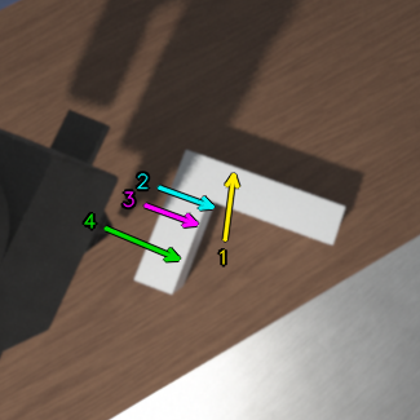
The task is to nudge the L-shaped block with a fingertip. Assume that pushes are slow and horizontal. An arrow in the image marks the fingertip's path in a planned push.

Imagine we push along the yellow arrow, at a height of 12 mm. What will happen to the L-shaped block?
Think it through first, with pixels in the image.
The push goes from [225, 239] to [233, 175].
In the image, it goes mostly up.
The center of mass is at [229, 212].
The push's line passes through the center of mass.
Pushing up, through the center of mass, slides it with almost no turn.
Answer: It slides along with almost no turn.
